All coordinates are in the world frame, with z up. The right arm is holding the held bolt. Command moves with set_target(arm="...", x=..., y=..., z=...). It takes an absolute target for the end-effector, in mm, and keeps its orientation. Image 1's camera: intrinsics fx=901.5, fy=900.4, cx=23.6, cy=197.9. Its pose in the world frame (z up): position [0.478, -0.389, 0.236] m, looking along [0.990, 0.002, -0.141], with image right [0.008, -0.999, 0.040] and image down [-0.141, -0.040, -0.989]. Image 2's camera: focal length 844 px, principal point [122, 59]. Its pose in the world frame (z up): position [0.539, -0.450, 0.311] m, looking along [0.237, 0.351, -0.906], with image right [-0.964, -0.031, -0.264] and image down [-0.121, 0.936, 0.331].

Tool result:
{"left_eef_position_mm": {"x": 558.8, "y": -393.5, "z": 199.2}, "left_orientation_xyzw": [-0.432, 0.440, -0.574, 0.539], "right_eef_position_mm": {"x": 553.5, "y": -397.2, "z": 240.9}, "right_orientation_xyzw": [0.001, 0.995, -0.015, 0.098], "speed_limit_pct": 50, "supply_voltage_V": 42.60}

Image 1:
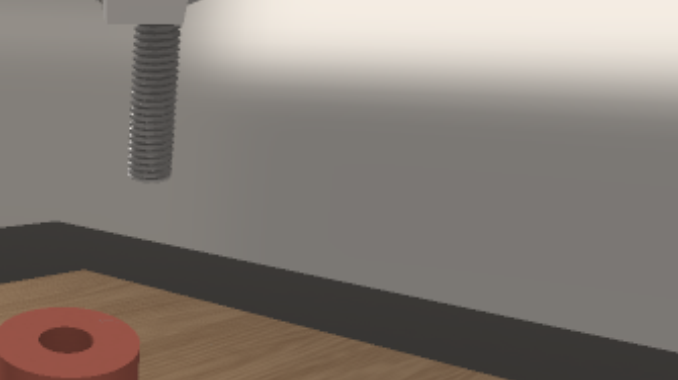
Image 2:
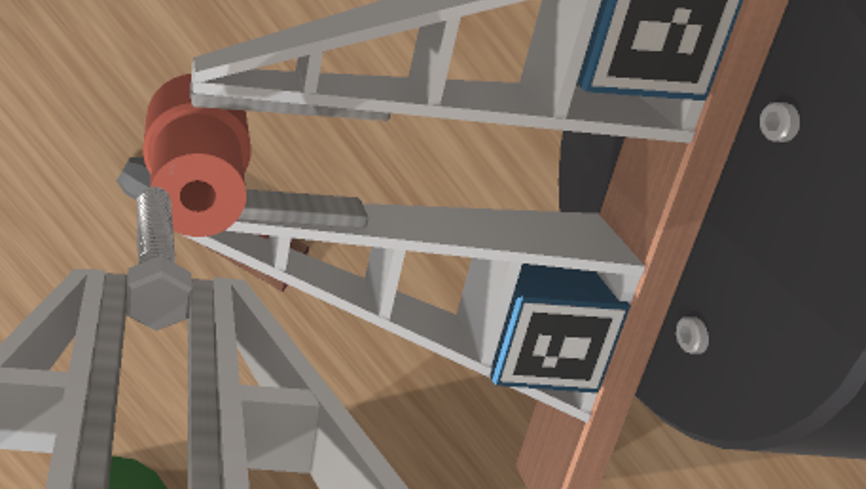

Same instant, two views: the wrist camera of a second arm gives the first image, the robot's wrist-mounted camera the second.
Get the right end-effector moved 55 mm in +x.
set_target(arm="right", x=608.5, y=-397.2, z=240.9)
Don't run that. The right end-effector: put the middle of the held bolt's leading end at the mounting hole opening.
set_target(arm="right", x=550.6, y=-390.4, z=226.4)
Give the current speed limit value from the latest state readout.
50%
